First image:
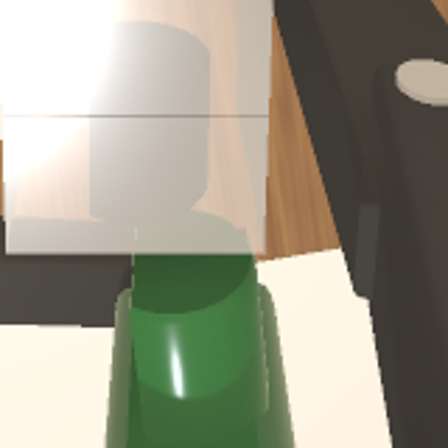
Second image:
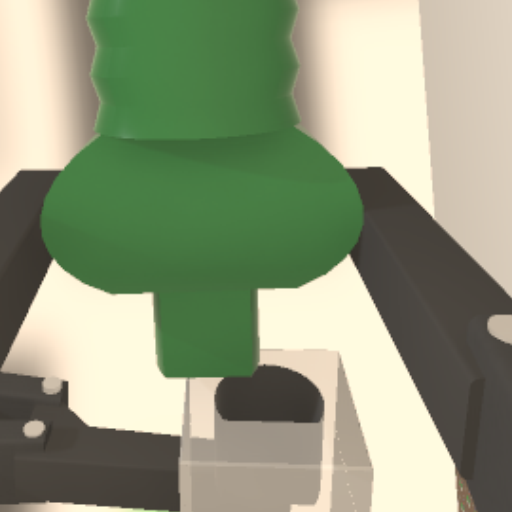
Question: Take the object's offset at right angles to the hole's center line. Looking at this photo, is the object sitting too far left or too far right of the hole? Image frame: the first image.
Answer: It's sitting too far right.

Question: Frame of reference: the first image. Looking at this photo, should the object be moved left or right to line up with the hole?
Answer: It should be moved left.

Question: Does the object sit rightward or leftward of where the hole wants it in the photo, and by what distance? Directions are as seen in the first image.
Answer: Rightward, 5.2 mm

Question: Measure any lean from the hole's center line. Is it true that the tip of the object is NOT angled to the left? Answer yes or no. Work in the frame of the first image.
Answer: no

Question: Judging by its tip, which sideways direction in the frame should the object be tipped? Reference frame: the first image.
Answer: Right

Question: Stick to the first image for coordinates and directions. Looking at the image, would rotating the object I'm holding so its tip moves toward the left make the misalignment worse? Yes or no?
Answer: Yes

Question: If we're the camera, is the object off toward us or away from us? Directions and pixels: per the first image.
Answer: toward us

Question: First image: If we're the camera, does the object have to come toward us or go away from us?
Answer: away from us

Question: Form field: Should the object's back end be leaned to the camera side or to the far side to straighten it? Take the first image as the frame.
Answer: The back end should be leaned 2° to the far side.

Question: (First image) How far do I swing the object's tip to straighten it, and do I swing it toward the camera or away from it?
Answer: 2°, toward the camera

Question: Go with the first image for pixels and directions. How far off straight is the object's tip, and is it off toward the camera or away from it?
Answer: 2°, away from the camera
